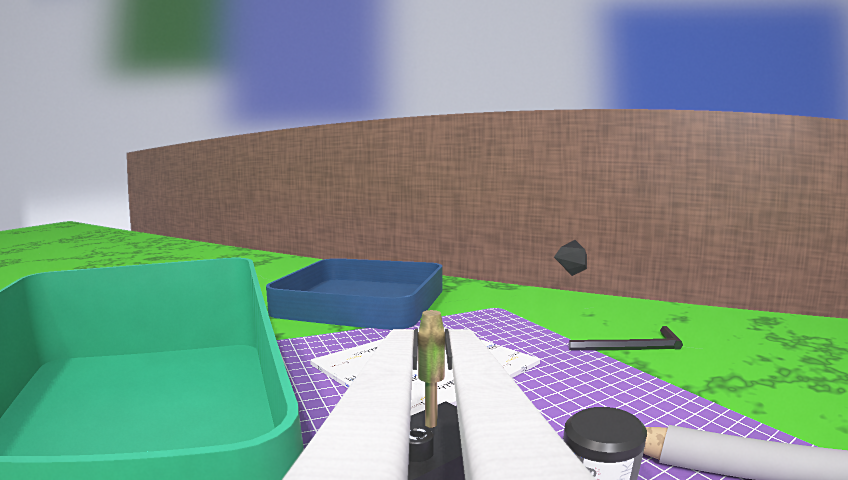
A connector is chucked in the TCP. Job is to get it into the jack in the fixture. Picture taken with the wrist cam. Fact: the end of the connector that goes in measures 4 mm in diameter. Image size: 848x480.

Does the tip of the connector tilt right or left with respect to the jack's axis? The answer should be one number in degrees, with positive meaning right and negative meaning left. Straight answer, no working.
-1
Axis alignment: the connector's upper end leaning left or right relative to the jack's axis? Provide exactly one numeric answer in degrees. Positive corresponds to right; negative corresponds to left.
1
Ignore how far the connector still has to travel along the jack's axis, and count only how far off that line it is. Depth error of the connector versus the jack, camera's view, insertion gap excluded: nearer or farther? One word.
farther
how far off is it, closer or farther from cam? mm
farther, 3.2 mm
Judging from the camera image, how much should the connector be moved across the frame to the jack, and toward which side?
4.7 mm toward the left
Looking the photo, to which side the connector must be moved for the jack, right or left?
Left
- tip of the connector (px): [431, 425]
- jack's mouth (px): [416, 433]
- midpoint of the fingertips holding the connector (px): [431, 334]
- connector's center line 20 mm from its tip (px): [431, 371]
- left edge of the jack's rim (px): [409, 434]
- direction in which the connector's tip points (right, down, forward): [0.00, 0.99, 0.16]
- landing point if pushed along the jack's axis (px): [431, 428]
